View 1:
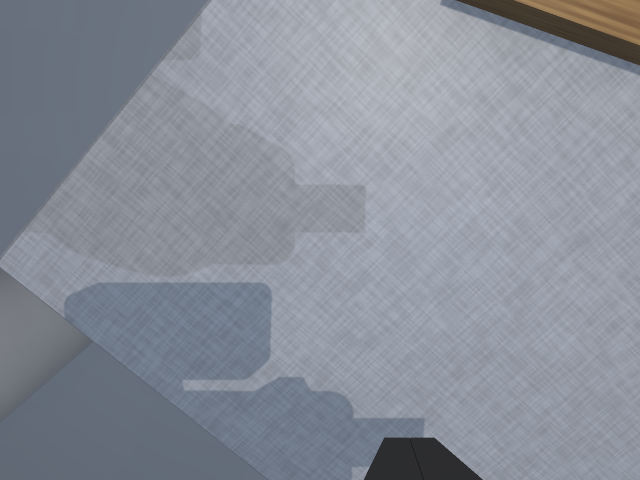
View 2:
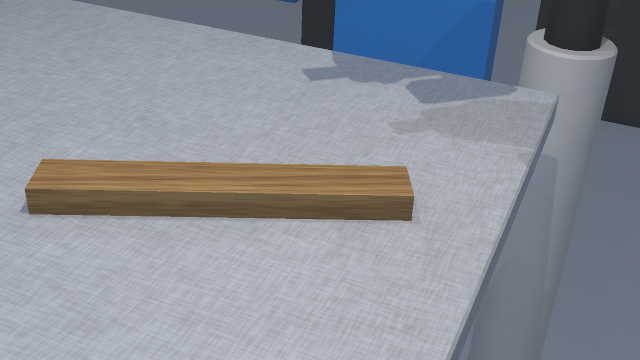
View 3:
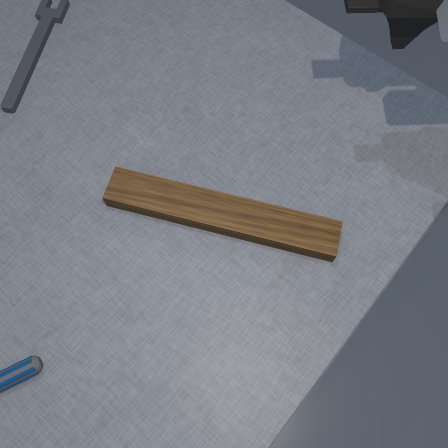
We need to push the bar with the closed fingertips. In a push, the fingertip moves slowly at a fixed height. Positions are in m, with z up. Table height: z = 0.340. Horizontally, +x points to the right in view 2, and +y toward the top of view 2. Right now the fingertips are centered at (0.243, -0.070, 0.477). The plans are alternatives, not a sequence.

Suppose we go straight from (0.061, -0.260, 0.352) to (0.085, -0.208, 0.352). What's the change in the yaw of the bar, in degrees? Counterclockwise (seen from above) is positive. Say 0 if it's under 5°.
-18

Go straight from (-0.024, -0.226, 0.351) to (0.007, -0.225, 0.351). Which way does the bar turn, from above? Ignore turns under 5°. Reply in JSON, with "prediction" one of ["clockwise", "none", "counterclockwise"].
{"prediction": "none"}

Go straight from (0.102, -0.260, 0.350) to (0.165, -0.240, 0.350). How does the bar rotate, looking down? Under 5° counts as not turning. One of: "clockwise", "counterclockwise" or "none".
none

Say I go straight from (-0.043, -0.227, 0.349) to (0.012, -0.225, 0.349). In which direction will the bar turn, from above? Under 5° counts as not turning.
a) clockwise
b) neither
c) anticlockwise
b

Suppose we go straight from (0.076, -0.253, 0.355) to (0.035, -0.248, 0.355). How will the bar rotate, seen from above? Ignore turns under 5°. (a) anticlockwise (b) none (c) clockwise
b
